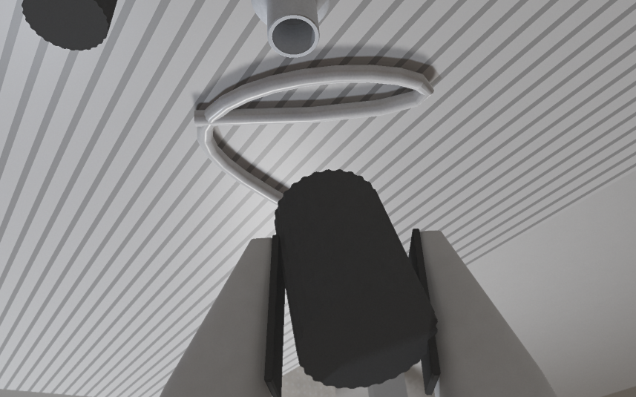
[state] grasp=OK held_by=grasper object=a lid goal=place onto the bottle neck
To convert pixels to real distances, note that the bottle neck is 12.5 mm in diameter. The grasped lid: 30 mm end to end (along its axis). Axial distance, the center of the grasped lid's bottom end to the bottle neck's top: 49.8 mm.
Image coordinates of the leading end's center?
[328, 215]

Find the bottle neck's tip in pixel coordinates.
[293, 37]

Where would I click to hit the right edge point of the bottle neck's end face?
[319, 35]

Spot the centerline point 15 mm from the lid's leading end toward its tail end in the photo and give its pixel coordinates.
[345, 269]

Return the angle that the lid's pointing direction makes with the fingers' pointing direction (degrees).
22

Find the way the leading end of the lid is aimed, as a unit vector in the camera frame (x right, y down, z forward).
[-0.20, -0.54, 0.82]

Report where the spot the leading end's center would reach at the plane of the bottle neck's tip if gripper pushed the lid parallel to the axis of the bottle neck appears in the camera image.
[311, 46]

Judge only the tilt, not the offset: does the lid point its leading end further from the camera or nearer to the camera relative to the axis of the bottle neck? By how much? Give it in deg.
19 deg further

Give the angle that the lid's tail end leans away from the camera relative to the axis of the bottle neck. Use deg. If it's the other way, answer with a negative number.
-19

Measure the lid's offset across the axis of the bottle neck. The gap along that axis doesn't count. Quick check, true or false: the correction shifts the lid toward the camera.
True

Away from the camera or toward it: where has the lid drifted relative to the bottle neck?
Away from it

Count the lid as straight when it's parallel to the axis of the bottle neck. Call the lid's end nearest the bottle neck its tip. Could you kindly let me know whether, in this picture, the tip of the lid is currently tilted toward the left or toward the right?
The tip is tilted toward the left.

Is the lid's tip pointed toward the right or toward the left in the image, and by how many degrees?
Toward the left, 7°
